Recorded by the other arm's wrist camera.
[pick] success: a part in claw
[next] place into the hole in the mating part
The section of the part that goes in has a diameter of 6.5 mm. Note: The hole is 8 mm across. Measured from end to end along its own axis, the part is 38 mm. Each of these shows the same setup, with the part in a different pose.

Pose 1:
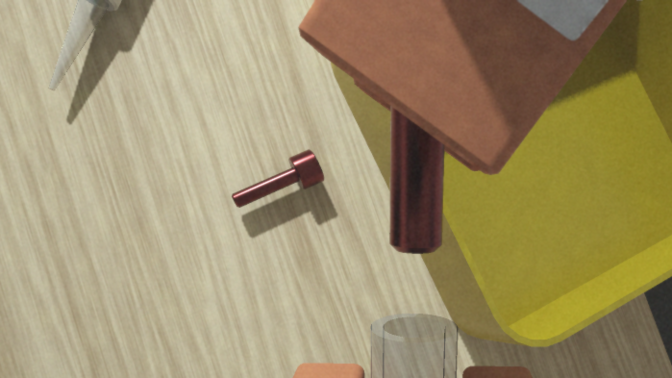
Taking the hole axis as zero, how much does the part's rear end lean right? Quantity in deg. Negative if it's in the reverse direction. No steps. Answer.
0
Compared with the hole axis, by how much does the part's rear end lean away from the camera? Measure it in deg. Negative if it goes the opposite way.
0
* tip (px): (415, 250)
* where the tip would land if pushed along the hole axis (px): (414, 326)

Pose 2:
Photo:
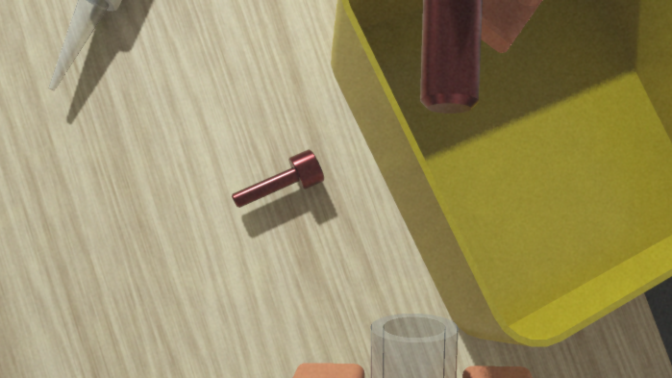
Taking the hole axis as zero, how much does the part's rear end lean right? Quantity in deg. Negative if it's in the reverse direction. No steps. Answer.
1
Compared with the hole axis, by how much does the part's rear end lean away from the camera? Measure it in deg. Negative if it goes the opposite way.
6
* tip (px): (449, 108)
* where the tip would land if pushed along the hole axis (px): (443, 337)

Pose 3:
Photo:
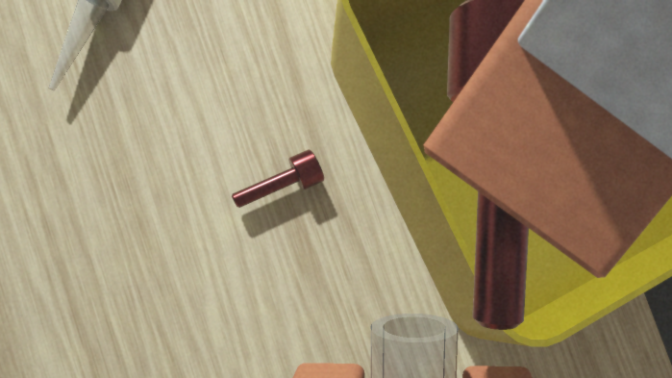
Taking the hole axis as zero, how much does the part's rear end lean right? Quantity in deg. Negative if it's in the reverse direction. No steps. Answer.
0
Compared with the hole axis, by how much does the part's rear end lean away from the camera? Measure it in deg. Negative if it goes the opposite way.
3
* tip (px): (497, 324)
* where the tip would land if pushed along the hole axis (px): (497, 326)

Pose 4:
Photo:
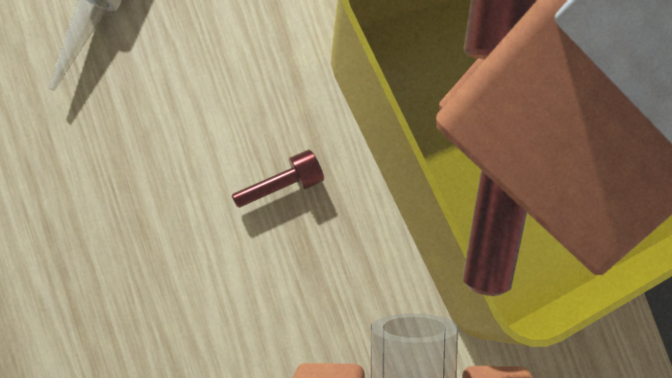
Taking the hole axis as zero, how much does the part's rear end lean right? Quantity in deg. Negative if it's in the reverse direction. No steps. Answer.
7
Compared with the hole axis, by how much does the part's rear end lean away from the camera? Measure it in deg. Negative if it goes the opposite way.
-10
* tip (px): (485, 287)
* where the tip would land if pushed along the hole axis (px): (484, 319)

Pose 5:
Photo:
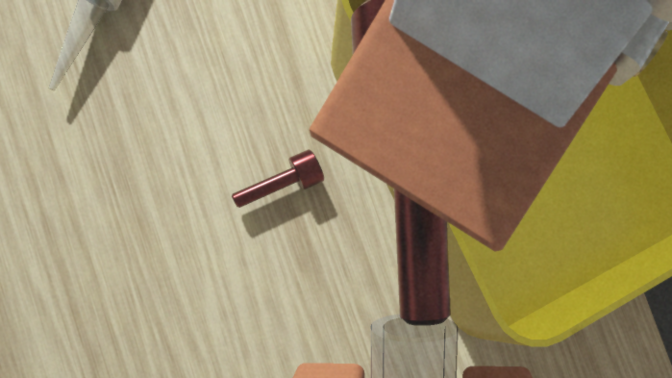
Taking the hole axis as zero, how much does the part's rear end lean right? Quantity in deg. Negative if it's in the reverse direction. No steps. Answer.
-4
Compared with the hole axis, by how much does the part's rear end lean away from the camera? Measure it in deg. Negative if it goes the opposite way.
6
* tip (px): (425, 321)
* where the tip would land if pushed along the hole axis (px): (425, 326)

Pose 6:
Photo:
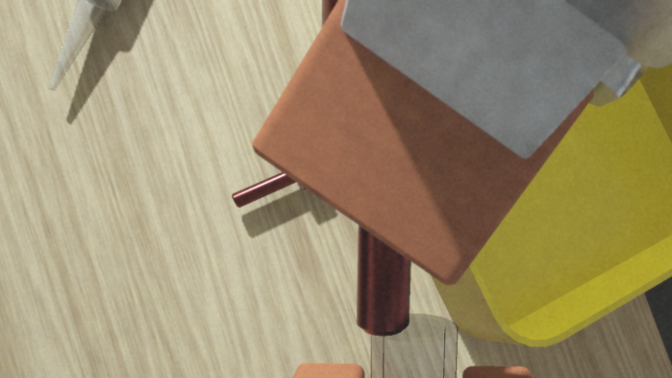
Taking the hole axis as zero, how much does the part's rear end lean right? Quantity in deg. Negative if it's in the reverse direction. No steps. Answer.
1
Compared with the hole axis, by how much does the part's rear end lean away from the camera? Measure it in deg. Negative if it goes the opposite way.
0
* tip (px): (382, 329)
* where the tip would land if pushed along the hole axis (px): (382, 330)

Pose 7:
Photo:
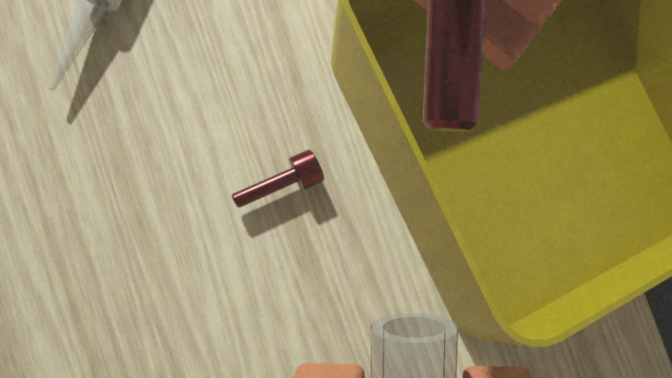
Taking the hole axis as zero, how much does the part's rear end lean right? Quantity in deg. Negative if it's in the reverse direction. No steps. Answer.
2
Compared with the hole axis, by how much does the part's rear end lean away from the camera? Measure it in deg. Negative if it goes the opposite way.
-1
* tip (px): (450, 130)
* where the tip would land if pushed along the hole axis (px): (444, 330)

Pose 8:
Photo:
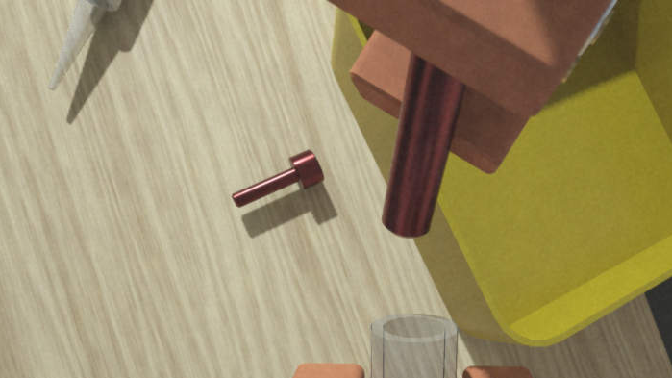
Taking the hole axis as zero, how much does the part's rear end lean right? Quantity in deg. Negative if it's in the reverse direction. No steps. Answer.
10
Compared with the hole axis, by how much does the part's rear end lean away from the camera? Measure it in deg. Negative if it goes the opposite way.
-27
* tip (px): (405, 227)
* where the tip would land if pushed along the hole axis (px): (403, 317)
